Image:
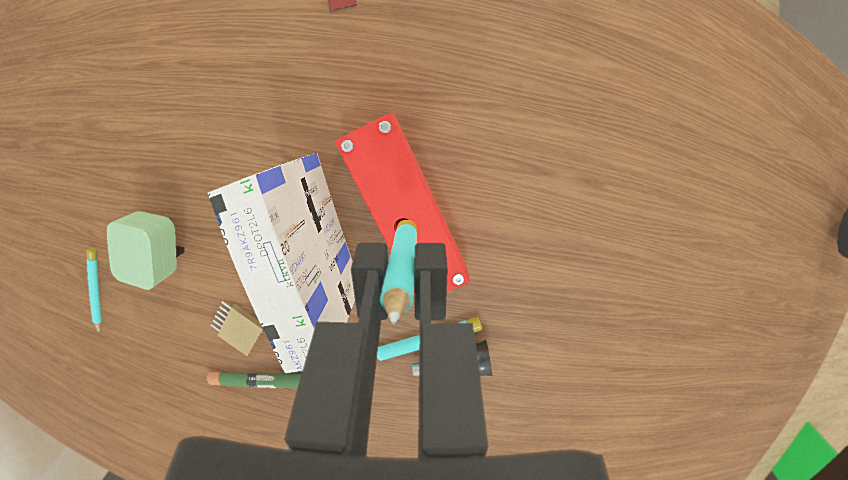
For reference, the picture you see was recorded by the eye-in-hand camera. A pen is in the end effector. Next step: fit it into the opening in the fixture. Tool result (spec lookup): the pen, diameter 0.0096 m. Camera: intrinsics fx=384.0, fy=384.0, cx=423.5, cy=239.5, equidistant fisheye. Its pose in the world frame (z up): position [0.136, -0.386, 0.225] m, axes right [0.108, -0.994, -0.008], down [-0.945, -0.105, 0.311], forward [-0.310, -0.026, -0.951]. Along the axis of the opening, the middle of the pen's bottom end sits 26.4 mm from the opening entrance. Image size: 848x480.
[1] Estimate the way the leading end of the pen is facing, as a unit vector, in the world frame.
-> [0.00, 0.01, -1.00]
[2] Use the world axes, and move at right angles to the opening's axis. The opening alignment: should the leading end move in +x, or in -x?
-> -x
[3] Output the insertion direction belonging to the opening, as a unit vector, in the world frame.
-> [0.00, 0.00, -1.00]
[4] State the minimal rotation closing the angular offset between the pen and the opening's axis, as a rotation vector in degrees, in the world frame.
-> [0, 0, 0]
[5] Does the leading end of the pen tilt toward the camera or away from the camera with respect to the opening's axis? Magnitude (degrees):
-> 0°
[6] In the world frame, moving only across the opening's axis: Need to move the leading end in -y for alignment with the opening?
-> no
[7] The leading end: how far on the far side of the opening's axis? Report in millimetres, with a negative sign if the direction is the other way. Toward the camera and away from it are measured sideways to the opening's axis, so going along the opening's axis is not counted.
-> -7
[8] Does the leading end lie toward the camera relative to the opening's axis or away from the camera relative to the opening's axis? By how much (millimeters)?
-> toward, 7 mm
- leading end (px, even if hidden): (406,229)
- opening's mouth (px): (403,227)
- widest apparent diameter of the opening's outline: 19 px
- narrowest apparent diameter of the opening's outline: 18 px
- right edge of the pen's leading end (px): (414,230)
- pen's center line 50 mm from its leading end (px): (401,269)
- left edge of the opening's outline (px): (394,225)
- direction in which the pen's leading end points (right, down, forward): [0.00, -0.31, 0.95]
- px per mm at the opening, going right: 1.8
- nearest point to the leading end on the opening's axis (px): (400,242)
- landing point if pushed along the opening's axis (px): (409,215)
